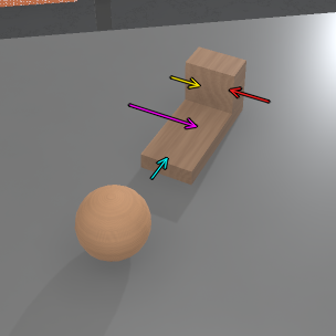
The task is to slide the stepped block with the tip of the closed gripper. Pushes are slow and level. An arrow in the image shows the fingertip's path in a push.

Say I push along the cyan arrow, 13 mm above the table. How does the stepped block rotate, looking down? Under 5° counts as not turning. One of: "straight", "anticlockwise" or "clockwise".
straight
